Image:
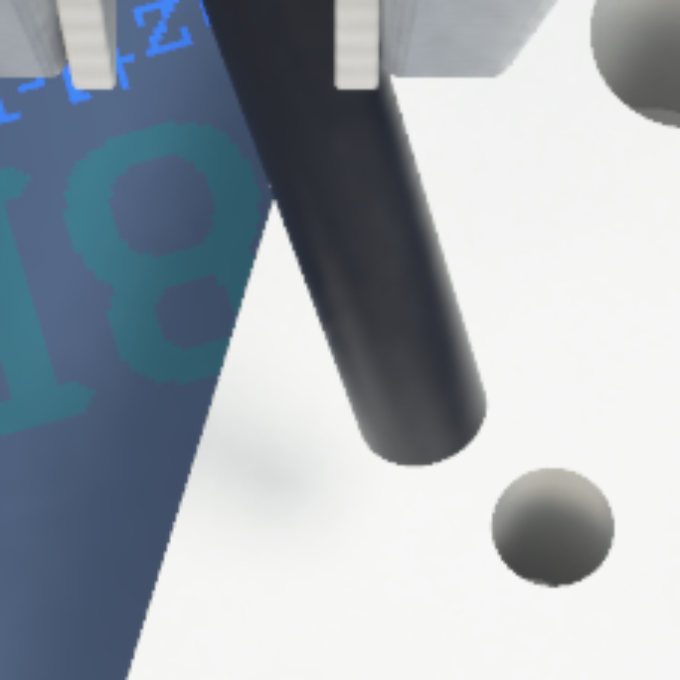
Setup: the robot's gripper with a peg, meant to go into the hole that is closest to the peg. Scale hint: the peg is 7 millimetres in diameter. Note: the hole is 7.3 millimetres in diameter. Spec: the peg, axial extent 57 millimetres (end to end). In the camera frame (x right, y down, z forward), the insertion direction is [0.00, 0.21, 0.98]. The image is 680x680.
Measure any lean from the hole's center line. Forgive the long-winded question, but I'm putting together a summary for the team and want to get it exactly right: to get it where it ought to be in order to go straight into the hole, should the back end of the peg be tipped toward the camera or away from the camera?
Toward
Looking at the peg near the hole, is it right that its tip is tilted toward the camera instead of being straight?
Yes
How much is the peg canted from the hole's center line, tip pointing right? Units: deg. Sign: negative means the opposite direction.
15
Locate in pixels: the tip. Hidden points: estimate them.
(424, 418)
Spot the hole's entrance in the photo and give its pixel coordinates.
(552, 527)
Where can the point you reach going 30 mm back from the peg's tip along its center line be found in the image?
(303, 56)
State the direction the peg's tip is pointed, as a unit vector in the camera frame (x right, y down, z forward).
[0.21, 0.47, 0.86]
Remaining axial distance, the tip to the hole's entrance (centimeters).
1.86 cm
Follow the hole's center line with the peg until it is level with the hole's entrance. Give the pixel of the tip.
(416, 511)
